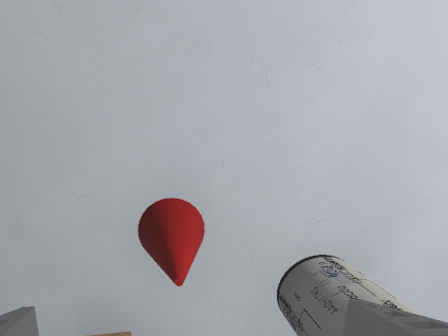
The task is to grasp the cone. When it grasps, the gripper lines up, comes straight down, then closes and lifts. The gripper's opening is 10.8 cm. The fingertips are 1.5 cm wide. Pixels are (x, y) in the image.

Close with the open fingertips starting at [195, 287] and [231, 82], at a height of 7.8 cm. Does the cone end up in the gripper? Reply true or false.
false
